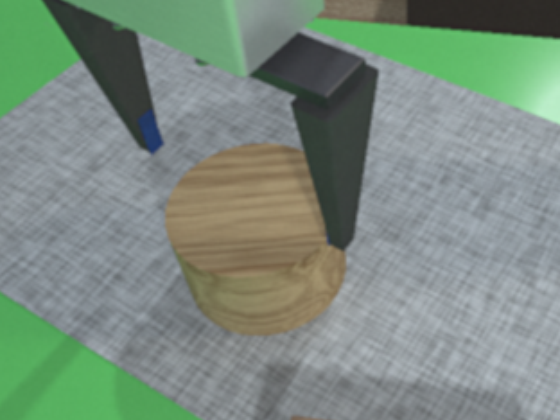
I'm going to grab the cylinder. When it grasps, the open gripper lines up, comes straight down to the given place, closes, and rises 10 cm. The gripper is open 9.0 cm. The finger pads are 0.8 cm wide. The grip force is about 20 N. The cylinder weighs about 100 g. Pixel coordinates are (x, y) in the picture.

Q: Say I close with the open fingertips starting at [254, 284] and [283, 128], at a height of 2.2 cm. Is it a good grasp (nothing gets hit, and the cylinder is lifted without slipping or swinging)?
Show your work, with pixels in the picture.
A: Way in: a finger hits the cylinder at [235, 253].
Answer: No
